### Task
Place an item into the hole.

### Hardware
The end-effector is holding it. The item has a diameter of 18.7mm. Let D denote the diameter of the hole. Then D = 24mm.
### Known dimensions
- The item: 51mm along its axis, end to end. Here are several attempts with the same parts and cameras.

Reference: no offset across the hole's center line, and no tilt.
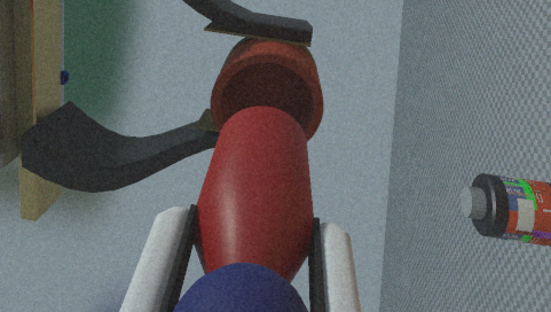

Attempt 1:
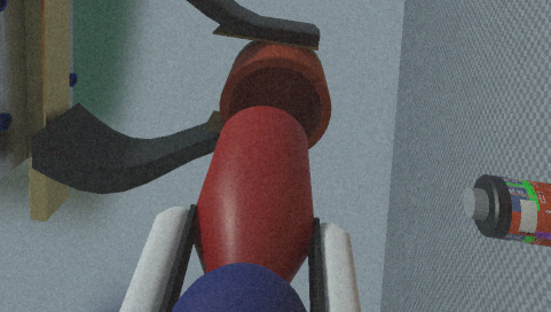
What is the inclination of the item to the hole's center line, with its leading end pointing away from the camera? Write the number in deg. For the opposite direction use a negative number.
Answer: 0
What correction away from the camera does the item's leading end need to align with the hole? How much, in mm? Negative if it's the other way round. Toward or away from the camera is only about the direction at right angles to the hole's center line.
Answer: 1
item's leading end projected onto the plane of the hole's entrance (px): (267, 105)
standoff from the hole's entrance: 20 mm

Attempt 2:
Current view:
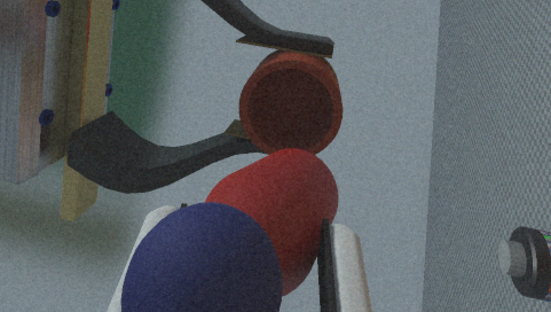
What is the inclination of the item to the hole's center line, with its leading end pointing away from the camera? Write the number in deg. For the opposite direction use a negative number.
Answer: 14
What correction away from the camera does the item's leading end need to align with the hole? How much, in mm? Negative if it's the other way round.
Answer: -8
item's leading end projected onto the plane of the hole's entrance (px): (300, 140)
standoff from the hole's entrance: 29 mm

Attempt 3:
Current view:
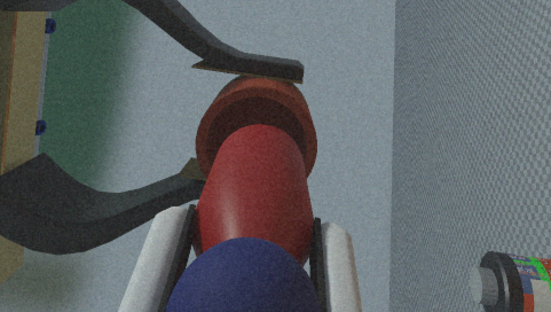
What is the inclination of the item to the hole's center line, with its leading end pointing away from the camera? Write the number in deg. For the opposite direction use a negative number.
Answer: 0
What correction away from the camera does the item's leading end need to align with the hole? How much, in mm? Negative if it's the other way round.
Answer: -1
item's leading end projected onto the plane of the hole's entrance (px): (261, 149)
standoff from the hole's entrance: 11 mm
